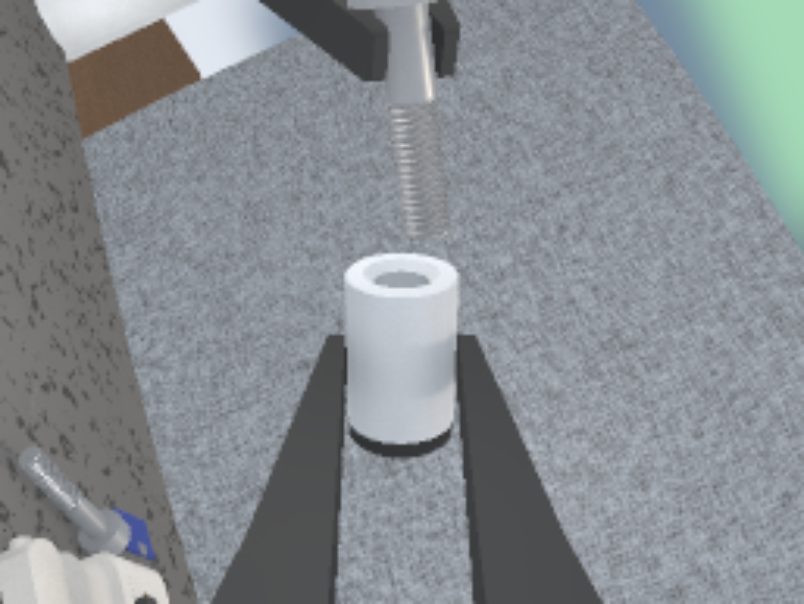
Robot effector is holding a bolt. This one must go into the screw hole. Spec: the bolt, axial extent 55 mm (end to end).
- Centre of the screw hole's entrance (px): x=401, y=272
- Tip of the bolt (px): x=427, y=231
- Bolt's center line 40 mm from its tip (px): x=403, y=29
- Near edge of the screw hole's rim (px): x=401, y=284
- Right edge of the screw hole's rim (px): x=430, y=273
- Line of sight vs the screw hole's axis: 68°
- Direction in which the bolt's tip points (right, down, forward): [0.12, 0.85, 0.51]
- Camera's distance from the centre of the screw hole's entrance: 18.3 cm
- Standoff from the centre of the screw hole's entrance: 8.7 mm
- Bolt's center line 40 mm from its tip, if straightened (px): x=430, y=27
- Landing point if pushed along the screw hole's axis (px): x=427, y=272

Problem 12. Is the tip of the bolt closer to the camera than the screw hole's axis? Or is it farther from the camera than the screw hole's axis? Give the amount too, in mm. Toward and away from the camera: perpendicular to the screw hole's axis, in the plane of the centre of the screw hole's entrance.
Farther, 0.5 mm
